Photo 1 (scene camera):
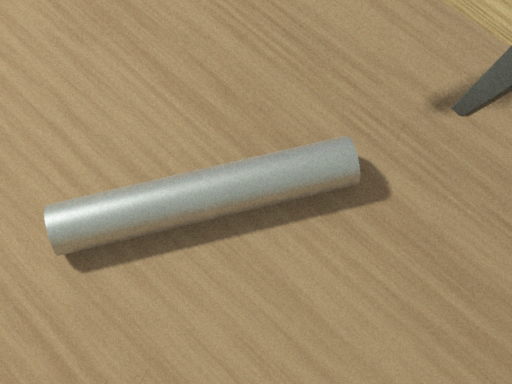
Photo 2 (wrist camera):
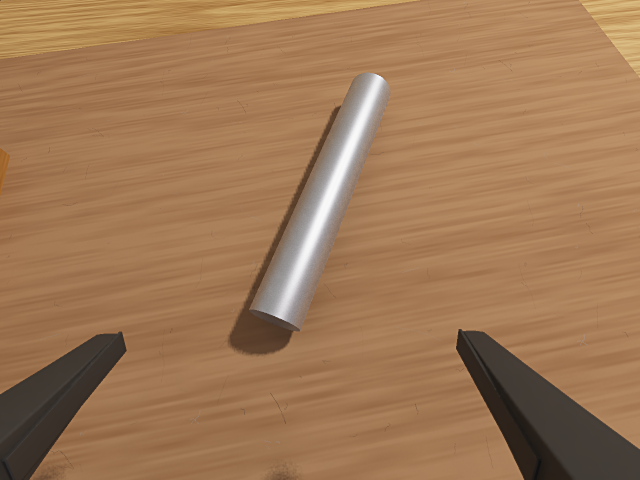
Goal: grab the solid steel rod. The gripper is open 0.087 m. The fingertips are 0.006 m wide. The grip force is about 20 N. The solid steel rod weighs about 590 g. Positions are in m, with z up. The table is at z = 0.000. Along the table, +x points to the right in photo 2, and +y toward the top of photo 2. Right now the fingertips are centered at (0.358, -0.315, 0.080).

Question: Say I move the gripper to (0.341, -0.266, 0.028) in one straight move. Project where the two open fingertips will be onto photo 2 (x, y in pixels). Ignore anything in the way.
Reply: (173, 248) and (364, 246)

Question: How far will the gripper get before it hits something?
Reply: All the way

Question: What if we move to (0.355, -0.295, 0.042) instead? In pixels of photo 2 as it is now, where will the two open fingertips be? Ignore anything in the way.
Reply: (181, 303) and (408, 301)

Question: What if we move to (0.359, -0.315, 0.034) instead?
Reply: (192, 359) and (421, 358)

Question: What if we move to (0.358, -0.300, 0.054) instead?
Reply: (174, 307) and (424, 305)

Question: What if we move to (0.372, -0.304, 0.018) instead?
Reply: (238, 338) and (439, 337)

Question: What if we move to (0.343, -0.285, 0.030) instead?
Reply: (167, 287) and (371, 285)

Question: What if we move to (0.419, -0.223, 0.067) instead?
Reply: (344, 109) and (564, 105)
